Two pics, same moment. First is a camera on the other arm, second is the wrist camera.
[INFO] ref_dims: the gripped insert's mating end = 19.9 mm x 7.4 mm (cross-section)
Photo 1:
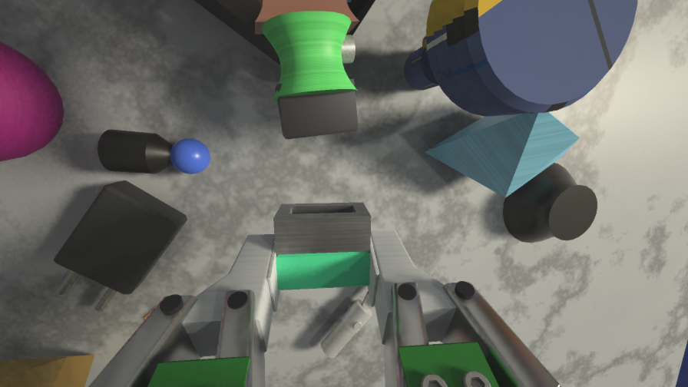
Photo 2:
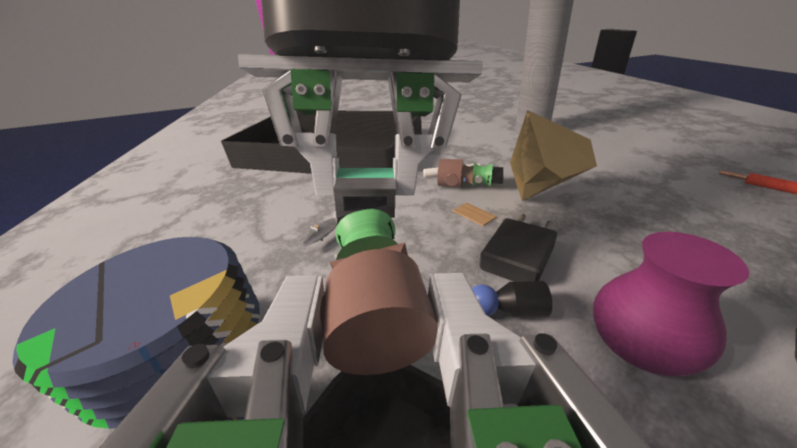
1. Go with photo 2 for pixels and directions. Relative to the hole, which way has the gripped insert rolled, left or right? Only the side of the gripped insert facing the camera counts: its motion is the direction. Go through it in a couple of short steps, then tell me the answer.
Across its leading end, its midline runs from [341, 224] to [386, 212]
Matched to the hole, that would run from [340, 220] to [387, 217]
So it's rolled about 13° left
=> Left
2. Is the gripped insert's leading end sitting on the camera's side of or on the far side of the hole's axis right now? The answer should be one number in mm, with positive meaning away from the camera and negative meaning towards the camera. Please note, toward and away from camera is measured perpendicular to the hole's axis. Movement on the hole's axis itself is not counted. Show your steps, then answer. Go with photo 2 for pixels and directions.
Photo 2: leading end at [363, 218], hole at [365, 203]
Photo 1: leading end at [320, 134], hole at [322, 209]
Let g be the gap along the axis, d the offset away from photo 2's camera, and s the offset to the right in photo 2
s ≈ -0.3 mm
In photo 2 it looks 5.9 mm out along the axis: 0.52 g + 0.86 d = 5.9
In photo 1 it looks 20.7 mm out along the axis: 0.96 g + 0.28 d + 0.02 s = 20.7
Solving: g = 23.8 mm, d = -7.5 mm
=> -7.5
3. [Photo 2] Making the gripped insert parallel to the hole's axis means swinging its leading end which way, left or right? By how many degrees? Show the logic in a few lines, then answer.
Leading end at [363, 218]
50 mm back along its center line: [378, 316]
If it were straight, that would be at [358, 319]
The difference has a component of 19.8 px right
At about 3.68 px/mm, that's 19.8 / 3.68 = 5.4 mm
Its back end leans asin(5.4 / 50) = 6° that way, so its leading end points left
=> 6° right
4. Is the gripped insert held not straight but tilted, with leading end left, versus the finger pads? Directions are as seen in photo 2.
Yes
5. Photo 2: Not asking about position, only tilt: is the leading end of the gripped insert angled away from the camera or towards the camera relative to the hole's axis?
Away
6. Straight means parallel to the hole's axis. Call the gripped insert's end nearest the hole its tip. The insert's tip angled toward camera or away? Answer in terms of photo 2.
away
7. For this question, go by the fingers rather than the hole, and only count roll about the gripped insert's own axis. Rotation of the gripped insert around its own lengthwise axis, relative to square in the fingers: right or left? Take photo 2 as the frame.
Left
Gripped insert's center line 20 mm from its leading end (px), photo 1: [310, 56]
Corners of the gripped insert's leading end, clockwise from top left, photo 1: [285, 138], [348, 131], [356, 131], [287, 139]
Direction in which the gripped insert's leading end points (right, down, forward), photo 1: [0.11, 0.96, 0.25]
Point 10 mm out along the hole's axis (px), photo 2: [364, 215]
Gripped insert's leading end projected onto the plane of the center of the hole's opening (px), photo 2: [365, 190]
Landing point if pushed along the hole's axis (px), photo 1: [322, 216]
